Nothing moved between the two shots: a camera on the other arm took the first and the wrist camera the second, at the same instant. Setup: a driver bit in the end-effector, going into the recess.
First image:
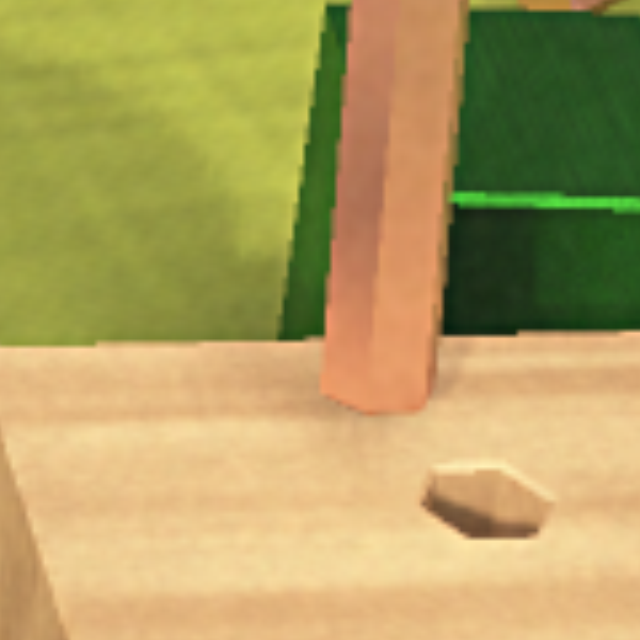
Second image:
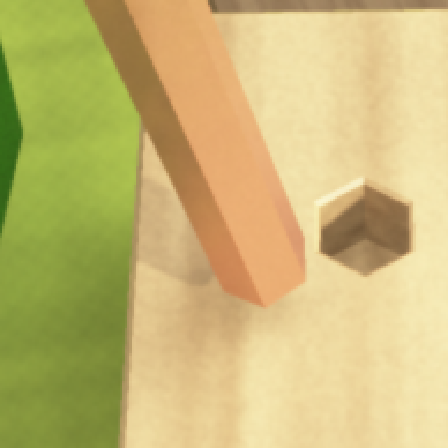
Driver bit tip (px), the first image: (377, 394)
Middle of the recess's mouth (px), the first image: (486, 499)
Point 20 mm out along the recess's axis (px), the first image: (532, 222)
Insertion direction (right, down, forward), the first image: [-0.10, 0.91, 0.39]
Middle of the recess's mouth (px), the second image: (363, 226)
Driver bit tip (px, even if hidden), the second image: (265, 267)
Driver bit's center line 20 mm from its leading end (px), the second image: (205, 132)
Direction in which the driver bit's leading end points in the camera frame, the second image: [0.24, 0.66, 0.71]
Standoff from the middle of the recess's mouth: 2.7 mm
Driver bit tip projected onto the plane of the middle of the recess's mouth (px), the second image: (267, 284)
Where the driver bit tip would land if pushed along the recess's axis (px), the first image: (371, 431)

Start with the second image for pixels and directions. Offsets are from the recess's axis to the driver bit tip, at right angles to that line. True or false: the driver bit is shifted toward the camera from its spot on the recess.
True

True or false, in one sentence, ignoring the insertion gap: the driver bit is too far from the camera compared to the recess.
False, it is not too far from the camera.

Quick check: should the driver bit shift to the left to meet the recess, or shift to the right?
It should shift to the right.

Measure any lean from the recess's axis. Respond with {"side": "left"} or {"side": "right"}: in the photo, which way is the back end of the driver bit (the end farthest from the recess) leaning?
{"side": "left"}

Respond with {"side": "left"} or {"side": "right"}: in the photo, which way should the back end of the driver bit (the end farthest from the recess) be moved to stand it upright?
{"side": "right"}

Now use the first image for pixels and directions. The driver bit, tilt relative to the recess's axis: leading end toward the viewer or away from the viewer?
Toward

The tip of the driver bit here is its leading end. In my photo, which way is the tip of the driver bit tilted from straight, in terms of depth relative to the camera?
Toward the camera

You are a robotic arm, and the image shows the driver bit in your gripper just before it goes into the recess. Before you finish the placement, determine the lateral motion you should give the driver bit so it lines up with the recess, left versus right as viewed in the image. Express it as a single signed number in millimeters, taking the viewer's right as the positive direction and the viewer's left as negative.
+7.8 mm
